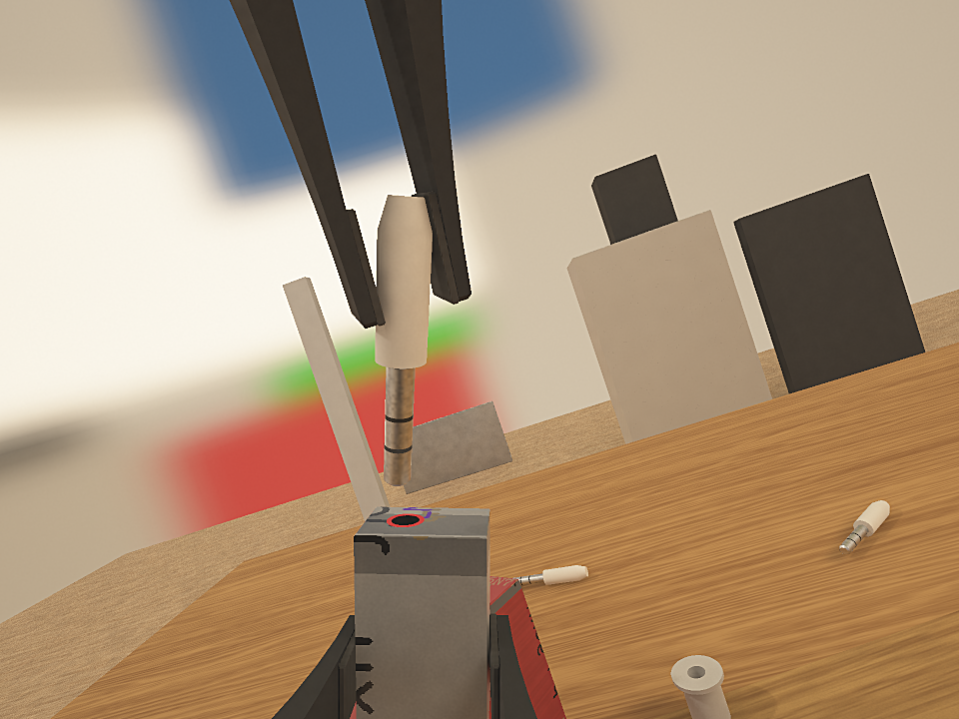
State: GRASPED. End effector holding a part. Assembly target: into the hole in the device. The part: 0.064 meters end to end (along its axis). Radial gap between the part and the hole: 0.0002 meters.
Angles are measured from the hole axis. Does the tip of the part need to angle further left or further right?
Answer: Further right
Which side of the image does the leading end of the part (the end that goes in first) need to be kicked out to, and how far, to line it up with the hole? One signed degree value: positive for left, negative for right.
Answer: -2°
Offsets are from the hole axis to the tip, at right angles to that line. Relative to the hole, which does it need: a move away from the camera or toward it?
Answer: away
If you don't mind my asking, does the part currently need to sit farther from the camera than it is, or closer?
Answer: farther
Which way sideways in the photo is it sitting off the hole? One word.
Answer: left
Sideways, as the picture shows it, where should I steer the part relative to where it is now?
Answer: Further right
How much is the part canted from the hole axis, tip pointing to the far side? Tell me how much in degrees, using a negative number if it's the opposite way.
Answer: +15
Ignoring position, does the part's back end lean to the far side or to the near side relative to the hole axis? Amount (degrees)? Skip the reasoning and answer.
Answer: Near side, 15 deg
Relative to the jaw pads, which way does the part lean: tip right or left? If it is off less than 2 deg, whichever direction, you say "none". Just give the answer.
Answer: Left
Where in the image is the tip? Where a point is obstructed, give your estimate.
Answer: [397, 481]
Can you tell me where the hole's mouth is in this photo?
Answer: [405, 520]
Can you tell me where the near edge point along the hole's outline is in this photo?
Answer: [405, 525]
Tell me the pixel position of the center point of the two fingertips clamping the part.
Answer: [411, 309]
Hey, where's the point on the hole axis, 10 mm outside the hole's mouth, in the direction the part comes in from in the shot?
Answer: [405, 479]
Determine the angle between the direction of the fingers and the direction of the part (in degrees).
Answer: 16 deg
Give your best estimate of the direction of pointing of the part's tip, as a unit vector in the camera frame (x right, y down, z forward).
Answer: [-0.08, 0.95, 0.29]
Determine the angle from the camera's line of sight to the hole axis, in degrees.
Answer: 70 deg
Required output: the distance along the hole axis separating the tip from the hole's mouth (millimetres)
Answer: 10.6 mm
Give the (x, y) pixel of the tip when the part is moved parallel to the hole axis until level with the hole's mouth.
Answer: [397, 525]
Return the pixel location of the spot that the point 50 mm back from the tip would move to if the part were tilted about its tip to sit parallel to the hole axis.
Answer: [394, 268]
